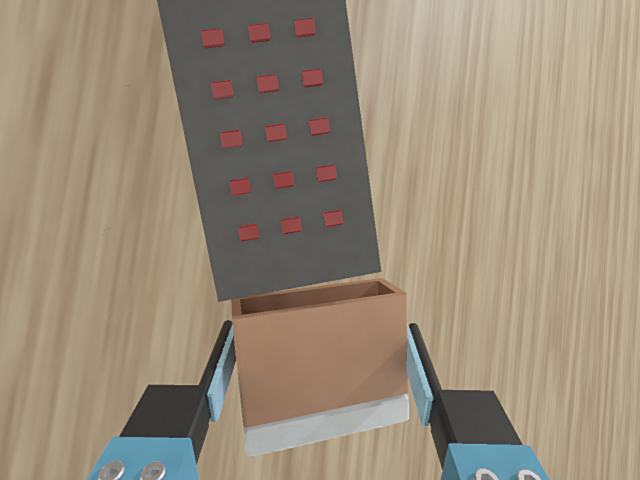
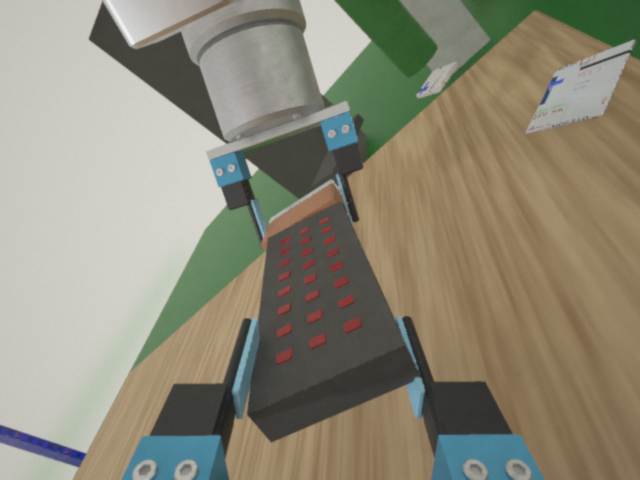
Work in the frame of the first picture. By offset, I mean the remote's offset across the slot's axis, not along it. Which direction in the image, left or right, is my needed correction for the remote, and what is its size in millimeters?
Right, 4.8 mm

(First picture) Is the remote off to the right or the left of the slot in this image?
The left

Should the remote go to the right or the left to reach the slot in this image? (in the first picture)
The right

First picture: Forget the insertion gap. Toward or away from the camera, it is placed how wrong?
Too much toward the camera

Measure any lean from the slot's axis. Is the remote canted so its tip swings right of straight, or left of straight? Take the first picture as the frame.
Right

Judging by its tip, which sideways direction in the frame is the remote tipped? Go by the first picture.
Right
